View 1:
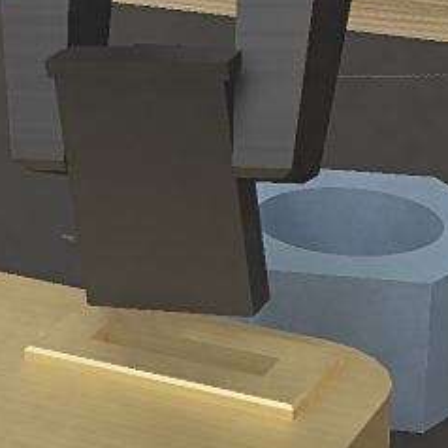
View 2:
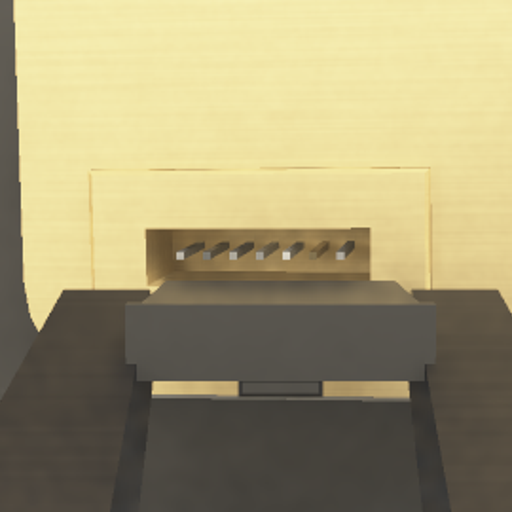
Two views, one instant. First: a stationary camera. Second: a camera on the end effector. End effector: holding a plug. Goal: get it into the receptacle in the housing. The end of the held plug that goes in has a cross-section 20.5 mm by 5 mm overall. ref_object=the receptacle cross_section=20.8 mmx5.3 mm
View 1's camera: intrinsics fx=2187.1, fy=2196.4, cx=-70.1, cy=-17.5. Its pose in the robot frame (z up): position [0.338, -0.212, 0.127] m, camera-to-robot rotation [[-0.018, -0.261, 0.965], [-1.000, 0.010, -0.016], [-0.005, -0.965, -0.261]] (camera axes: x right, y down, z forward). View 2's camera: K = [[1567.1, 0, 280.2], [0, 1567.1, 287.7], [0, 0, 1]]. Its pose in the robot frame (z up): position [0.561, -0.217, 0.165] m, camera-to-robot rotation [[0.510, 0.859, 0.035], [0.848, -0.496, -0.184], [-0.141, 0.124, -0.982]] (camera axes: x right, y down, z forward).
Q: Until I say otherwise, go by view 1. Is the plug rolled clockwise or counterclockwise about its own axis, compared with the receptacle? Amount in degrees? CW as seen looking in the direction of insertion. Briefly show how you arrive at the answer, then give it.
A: Across its leading end, its midline runs from [96, 298] to [262, 310]
Matched to the receptacle, that would run from [96, 298] to [262, 309]
So it's rolled about 1° clockwise
Final answer: 1° clockwise

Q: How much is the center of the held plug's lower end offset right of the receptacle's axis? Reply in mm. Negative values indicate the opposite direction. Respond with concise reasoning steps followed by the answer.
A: Leading end at [177, 304], receptacle at [183, 348]
Gap along the axis ≈ 3.2 mm
Pushed straight in, it lands at [177, 329]
Its miss has a component of 6.8 px left
Scale that way ≈ 8.94 px/mm
Offset = 6.8 / 8.94 = 0.8 mm
Final answer: -0.8

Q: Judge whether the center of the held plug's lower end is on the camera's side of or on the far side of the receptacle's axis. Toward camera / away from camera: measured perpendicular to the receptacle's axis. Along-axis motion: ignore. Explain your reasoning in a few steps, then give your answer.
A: Leading end at [177, 304], receptacle at [183, 348]
Gap along the axis ≈ 3.2 mm
Pushed straight in, it lands at [177, 329]
Its miss has a component of 18.2 px away from the camera
Scale that way ≈ 3.7 px/mm
Offset = 18.2 / 3.7 = 4.9 mm
Final answer: far side
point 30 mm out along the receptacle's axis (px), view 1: [190, 91]
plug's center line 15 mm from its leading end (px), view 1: [160, 179]
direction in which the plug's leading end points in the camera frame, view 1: [0.15, 0.96, 0.24]
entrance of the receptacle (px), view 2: [257, 257]
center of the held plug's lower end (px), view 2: [280, 308]
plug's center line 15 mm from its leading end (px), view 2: [280, 323]
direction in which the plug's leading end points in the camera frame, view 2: [0.00, -0.07, 1.00]
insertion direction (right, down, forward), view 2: [0.14, -0.12, 0.98]
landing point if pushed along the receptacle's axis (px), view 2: [285, 303]
